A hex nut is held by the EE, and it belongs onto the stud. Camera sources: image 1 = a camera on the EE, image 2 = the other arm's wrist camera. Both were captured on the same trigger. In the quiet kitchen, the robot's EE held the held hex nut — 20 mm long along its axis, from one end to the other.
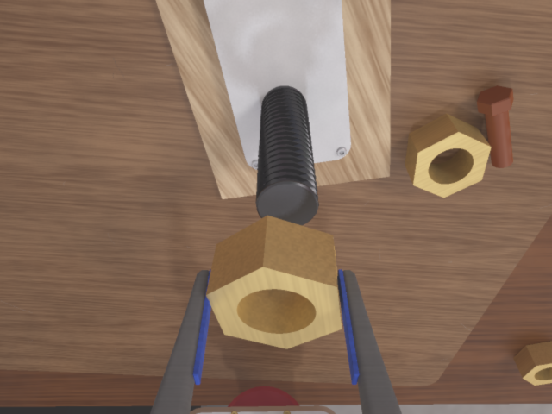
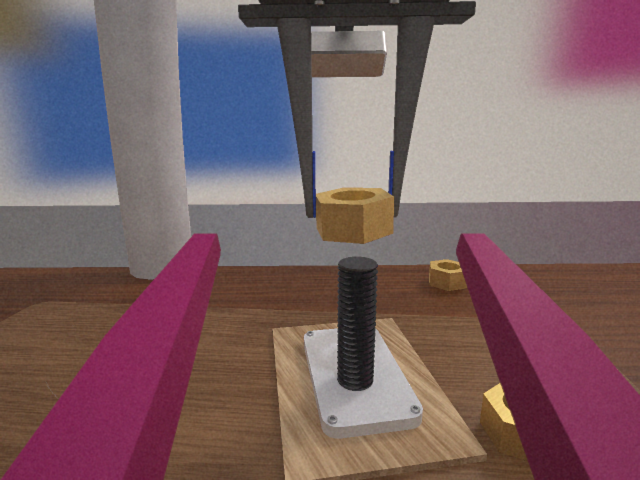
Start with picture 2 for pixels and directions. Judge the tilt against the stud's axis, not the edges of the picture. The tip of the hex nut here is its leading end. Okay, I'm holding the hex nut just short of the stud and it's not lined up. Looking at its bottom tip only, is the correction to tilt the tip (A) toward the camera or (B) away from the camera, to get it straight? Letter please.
A

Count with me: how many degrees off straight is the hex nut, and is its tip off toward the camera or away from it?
3 degrees, away from the camera.

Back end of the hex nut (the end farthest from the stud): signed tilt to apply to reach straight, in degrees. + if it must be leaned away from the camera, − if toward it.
3°

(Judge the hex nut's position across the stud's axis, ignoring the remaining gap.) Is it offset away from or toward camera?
Toward

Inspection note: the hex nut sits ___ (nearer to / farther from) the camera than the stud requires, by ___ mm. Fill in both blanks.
Nearer to, 6.5 mm

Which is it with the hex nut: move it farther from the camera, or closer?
Move it farther from the camera, 6.5 mm.

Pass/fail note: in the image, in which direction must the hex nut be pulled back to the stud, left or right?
Right

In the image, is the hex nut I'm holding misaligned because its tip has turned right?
Yes

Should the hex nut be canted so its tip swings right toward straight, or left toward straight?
Left
